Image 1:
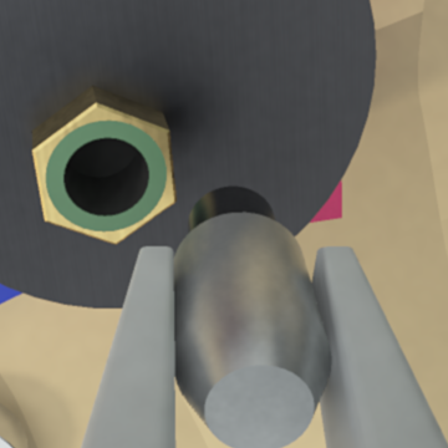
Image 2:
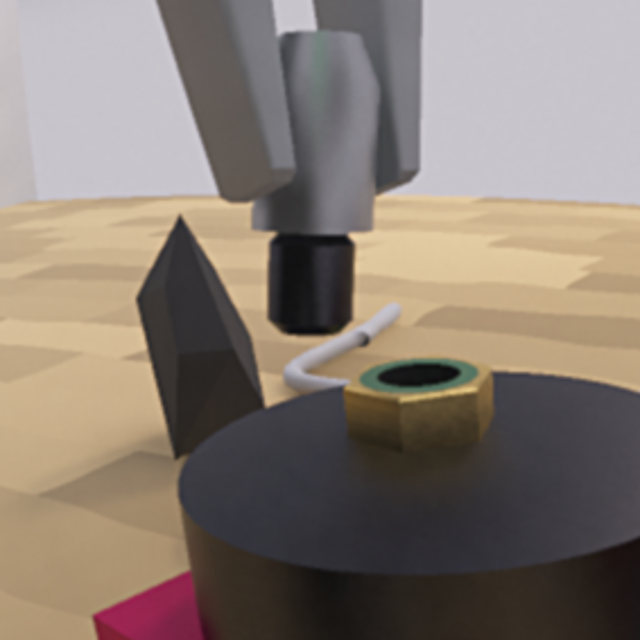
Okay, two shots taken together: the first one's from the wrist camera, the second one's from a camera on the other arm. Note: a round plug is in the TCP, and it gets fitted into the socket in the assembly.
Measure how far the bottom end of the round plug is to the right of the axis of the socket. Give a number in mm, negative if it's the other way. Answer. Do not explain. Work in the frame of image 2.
-15
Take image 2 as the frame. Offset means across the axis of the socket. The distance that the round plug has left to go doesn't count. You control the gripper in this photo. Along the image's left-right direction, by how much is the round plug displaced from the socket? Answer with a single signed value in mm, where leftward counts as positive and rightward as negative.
+15 mm
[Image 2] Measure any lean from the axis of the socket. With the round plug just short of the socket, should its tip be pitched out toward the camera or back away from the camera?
Back away from the camera
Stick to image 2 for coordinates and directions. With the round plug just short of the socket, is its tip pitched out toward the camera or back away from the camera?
Out toward the camera
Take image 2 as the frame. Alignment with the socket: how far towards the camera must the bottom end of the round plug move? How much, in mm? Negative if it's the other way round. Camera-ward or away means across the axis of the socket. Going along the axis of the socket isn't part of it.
-7
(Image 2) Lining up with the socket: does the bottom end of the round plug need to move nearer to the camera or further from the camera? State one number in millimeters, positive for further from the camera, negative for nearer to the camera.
7
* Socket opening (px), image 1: (106, 177)
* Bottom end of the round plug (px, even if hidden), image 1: (230, 219)
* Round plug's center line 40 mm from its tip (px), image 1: (258, 408)
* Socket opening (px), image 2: (418, 374)
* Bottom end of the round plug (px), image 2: (309, 331)
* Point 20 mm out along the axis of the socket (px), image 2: (410, 239)
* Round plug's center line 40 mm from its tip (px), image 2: (320, 36)
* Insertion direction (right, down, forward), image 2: [0.04, 0.90, 0.44]
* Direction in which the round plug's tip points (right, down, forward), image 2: [-0.06, 0.94, 0.35]
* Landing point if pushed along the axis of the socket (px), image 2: (316, 398)
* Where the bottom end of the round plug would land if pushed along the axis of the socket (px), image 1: (217, 190)
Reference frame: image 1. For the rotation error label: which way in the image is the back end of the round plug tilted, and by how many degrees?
Left, 8°
